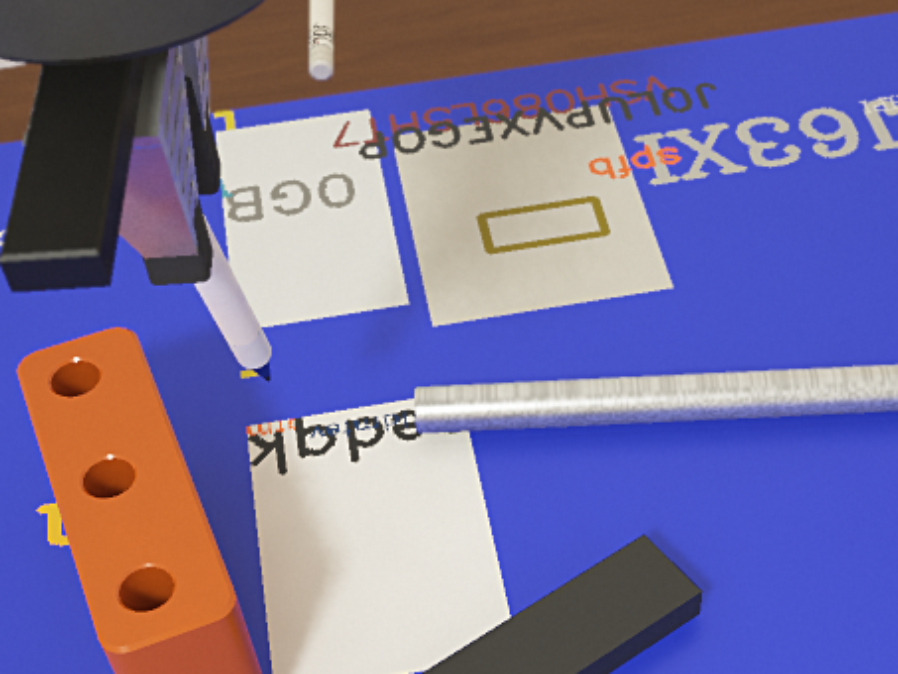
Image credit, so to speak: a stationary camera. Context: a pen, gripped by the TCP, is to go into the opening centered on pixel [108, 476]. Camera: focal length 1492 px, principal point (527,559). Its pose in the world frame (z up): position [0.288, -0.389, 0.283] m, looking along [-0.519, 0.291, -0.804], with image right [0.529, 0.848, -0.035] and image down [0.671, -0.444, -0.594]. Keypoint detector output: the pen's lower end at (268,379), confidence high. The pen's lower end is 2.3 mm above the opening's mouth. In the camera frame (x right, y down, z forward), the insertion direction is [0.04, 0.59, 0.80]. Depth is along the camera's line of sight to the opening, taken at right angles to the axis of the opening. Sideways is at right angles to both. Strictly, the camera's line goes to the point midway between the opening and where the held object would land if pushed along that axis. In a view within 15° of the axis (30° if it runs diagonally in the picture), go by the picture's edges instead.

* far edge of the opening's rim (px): (103,458)
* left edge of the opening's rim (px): (82,484)
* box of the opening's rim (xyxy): [82, 456, 134, 496]
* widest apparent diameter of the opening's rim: 53 px
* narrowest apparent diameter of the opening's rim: 38 px
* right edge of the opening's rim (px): (133,468)
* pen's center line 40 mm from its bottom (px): (219,288)
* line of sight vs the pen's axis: 29 deg
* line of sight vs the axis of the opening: 43 deg
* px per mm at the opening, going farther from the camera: 3.5
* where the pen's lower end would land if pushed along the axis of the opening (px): (270,386)
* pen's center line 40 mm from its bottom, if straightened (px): (232,237)
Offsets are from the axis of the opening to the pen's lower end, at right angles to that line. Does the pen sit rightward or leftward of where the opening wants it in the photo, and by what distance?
Rightward, 38.0 mm
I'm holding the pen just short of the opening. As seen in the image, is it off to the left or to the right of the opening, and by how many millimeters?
To the right, 38.0 mm
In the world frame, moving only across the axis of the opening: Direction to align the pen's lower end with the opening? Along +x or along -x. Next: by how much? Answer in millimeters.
+x, 4.0 mm
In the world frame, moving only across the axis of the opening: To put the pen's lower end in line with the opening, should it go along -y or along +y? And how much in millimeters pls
-y, 39.6 mm
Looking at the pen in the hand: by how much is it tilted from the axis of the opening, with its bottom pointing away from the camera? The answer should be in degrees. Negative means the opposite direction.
16
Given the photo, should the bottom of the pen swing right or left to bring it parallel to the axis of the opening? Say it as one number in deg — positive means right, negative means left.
-8
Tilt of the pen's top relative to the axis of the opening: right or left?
left
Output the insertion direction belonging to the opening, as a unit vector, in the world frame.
[0.00, 0.00, -1.00]
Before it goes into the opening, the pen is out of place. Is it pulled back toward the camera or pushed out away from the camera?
Pushed out
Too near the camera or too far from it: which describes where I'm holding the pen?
Too far from it.
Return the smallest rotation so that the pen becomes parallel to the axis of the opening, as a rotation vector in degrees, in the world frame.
[-11, -14, 0]
